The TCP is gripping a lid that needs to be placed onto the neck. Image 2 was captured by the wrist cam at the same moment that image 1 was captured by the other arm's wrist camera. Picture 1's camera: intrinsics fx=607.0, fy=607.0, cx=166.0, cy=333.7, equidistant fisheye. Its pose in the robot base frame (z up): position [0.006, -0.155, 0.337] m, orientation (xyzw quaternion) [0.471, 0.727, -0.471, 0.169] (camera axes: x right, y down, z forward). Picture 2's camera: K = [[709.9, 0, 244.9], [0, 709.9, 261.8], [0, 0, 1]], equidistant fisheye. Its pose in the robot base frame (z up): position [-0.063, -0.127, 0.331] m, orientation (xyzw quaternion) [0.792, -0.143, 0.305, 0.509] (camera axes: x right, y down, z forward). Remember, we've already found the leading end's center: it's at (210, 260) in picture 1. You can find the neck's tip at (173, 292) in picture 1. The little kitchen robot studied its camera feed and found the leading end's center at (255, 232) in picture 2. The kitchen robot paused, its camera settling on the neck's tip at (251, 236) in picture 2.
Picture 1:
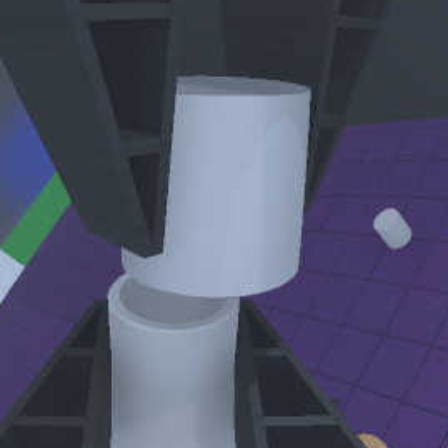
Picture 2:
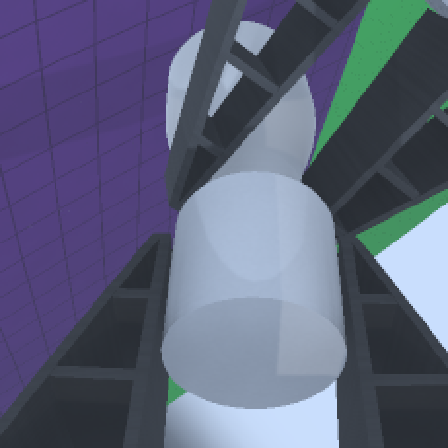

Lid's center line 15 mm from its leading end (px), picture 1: (212, 154)
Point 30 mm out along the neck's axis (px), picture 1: (174, 101)
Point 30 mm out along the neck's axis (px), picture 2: (263, 368)
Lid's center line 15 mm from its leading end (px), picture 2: (254, 306)
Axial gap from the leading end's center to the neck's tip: 9.1 mm
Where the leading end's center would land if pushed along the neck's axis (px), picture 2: (251, 199)
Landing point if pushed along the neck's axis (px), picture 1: (207, 315)
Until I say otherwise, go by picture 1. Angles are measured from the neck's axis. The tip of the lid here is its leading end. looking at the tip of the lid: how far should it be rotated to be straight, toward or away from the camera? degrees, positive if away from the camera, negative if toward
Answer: +6.8°
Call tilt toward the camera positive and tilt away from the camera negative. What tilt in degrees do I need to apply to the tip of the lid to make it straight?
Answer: -6.8°
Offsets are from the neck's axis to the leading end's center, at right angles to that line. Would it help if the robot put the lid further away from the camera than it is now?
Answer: Yes
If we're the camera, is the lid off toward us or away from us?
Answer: toward us
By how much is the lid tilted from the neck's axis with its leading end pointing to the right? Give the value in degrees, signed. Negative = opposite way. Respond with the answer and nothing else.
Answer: +0.8
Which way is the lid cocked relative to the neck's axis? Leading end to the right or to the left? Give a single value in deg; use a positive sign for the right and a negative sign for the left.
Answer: +0.8
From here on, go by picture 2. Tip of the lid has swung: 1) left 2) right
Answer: 2
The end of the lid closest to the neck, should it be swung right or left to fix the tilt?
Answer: It should be swung left.
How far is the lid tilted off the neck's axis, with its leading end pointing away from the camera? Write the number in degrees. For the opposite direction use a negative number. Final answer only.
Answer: -5.2
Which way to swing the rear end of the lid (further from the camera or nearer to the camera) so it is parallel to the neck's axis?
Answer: Nearer
